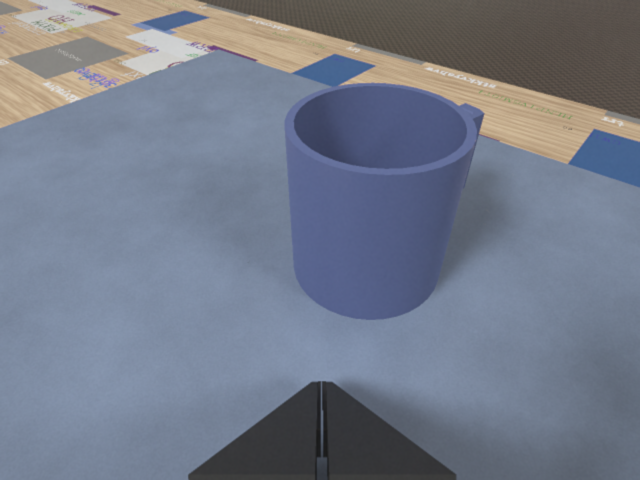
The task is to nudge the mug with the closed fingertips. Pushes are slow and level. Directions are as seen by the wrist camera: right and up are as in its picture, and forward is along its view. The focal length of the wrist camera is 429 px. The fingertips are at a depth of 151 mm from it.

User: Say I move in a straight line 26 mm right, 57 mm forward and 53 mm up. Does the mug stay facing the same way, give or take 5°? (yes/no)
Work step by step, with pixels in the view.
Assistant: The push goes from [321, 392] to [374, 242].
In the view, it goes mostly up.
The center of mass is at [380, 205]. Projected to the push's height, it's at [376, 238].
The push's line passes through the center of mass.
Pushing up, through the center of mass, slides it with almost no turn.
Answer: yes

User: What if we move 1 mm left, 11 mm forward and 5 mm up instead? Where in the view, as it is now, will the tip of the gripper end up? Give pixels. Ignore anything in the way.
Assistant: [319, 370]
